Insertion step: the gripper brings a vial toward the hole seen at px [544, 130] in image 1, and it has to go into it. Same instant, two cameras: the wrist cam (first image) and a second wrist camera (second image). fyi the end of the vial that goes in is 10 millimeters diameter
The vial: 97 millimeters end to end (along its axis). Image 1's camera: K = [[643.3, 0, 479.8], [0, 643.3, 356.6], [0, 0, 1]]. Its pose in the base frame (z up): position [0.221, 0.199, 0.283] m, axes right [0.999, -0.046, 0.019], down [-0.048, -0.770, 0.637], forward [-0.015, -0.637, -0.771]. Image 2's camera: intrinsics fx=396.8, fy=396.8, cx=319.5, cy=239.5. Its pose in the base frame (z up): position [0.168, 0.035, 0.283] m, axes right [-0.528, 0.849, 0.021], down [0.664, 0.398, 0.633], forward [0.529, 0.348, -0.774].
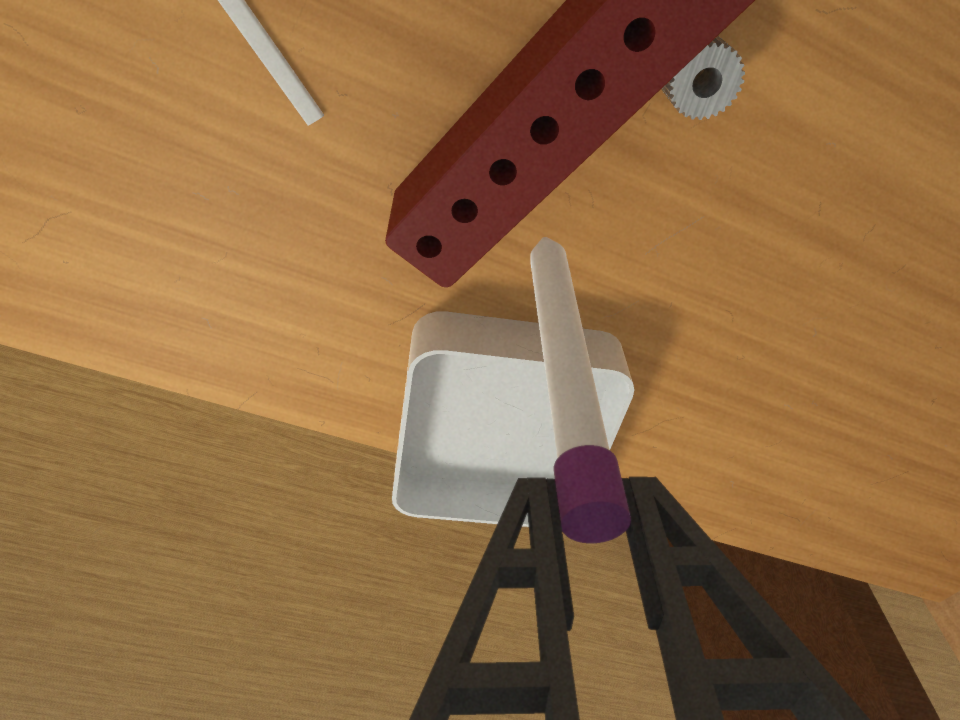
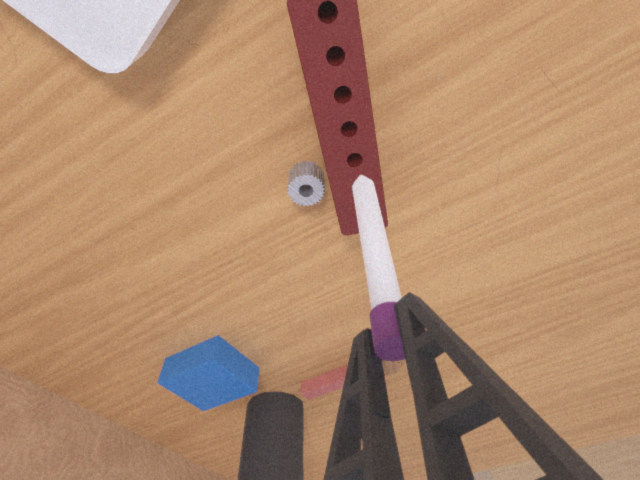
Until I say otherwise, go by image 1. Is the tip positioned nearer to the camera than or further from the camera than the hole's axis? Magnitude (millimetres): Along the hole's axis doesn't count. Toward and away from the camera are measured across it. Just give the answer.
Further, 2.9 mm
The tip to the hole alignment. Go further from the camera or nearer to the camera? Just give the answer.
Nearer
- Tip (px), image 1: (545, 240)
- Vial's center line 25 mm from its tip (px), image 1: (553, 289)
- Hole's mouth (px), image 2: (349, 129)
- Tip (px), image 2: (361, 177)
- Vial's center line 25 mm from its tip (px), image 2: (367, 206)
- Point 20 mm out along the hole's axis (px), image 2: (351, 143)
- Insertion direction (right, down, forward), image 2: [-0.02, -0.63, 0.77]
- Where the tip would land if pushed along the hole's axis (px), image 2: (349, 116)
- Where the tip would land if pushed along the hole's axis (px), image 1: (526, 143)
